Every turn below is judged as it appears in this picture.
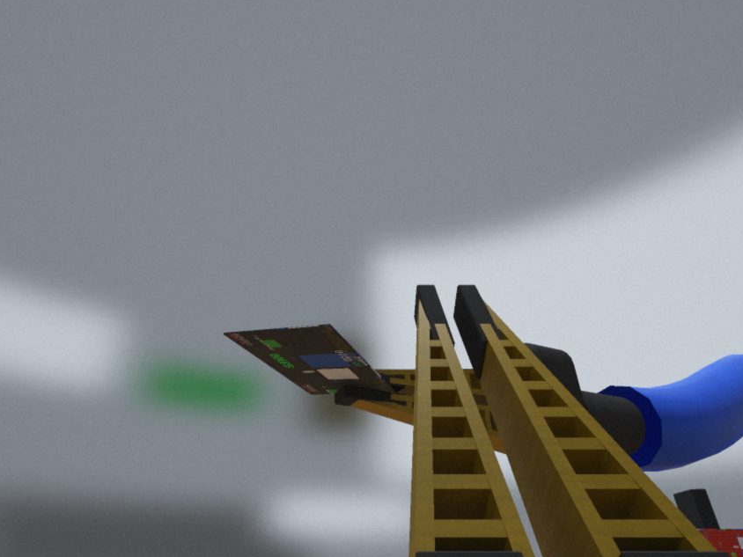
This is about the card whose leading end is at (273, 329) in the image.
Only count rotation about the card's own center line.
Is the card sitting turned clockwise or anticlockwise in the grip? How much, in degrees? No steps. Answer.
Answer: 7° clockwise
